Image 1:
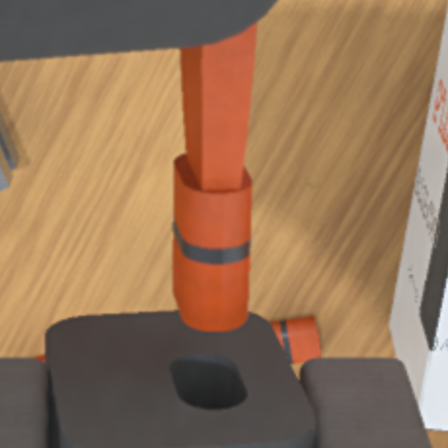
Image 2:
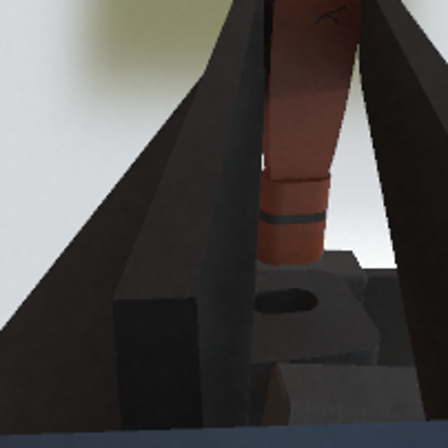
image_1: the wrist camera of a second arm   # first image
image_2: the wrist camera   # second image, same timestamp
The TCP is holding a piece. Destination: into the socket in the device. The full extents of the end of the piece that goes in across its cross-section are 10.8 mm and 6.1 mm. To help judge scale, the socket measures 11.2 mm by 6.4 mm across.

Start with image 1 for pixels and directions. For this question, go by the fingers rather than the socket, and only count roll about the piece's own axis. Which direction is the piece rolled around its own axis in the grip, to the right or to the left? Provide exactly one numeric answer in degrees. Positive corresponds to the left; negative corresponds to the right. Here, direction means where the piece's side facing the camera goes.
-17
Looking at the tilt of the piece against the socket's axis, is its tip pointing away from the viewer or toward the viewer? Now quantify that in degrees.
0°
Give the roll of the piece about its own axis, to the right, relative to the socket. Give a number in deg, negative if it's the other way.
0
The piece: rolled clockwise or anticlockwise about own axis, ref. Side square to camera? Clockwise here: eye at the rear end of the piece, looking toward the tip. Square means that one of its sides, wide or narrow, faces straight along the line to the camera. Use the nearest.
anticlockwise
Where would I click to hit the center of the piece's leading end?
[209, 306]
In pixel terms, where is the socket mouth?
[207, 380]
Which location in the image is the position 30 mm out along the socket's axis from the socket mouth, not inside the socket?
[215, 69]
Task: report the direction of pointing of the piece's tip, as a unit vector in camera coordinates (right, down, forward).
[0.01, 0.92, 0.40]
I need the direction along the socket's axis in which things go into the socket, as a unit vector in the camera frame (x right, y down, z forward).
[0.01, 0.92, 0.40]
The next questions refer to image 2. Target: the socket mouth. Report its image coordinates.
[282, 301]
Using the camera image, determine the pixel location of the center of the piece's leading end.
[288, 254]
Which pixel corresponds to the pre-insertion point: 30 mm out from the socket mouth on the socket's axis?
[301, 114]
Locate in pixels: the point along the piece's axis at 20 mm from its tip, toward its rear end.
[300, 130]
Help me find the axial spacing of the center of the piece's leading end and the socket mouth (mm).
7.6
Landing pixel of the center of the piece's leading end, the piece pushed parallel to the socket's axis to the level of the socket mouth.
[283, 301]
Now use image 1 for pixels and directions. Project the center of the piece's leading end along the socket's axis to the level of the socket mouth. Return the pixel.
[207, 380]
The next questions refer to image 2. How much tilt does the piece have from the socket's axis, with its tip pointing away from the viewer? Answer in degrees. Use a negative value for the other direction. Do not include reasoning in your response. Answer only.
0
